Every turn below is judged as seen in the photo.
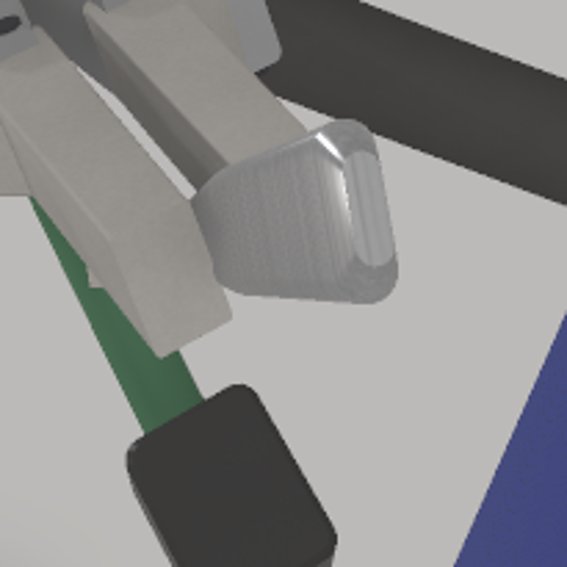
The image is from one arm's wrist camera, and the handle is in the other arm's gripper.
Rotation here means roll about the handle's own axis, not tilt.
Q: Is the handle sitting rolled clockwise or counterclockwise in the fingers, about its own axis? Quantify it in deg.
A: Clockwise, 17 degrees
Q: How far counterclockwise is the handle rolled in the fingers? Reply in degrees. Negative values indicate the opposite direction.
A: -17
